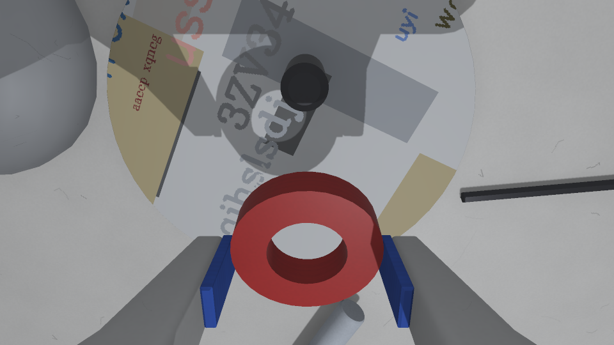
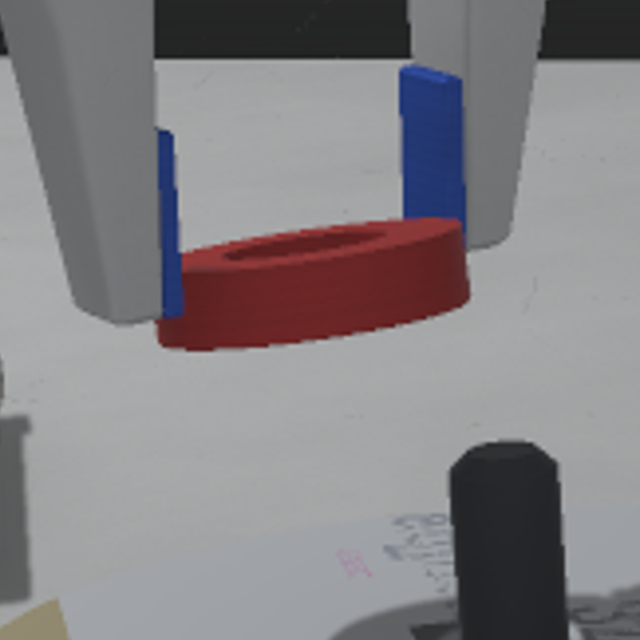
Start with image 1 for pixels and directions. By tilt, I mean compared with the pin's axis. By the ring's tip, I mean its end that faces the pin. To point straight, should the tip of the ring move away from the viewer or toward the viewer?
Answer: away
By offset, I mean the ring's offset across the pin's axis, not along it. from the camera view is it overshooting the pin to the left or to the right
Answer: to the right
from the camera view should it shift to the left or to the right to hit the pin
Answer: to the left
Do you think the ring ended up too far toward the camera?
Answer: No
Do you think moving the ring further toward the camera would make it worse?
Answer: No
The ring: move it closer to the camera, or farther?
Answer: Closer
